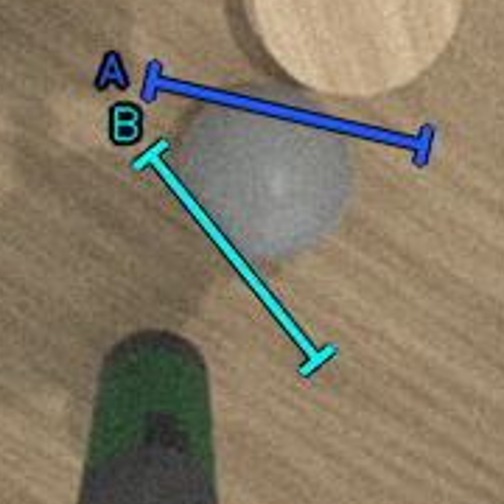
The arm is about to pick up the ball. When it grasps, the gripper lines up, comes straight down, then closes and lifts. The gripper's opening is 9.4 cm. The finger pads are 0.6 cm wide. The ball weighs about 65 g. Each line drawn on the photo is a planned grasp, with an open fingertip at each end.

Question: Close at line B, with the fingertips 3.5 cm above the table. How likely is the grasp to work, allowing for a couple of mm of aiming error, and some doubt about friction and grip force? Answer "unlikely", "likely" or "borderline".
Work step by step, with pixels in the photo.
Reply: Open fingertips: (150, 154) and (317, 360)
Way in: clear.
The fingers overlap it by 1.3 cm from their tips.
They only catch its edge, so the first finger pushes it aside.
Answer: unlikely
